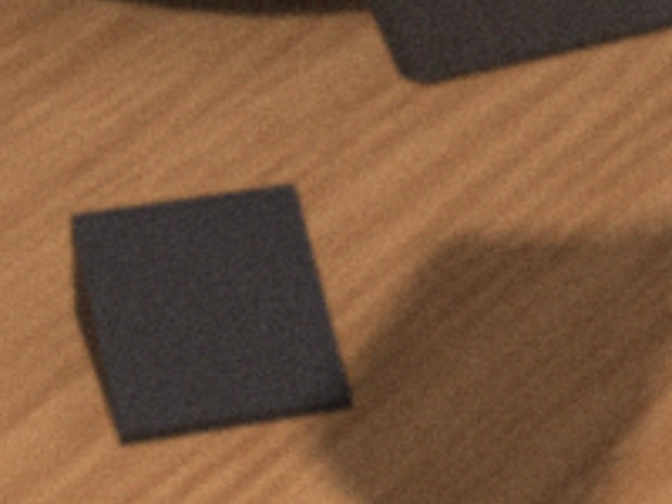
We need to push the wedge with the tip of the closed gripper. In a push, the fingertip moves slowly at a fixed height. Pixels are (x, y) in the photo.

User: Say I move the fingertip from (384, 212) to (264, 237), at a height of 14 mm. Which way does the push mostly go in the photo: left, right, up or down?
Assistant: left

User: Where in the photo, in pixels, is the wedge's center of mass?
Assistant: (202, 309)

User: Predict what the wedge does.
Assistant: It slides, and turns counterclockwise by about 20° (seen from above).
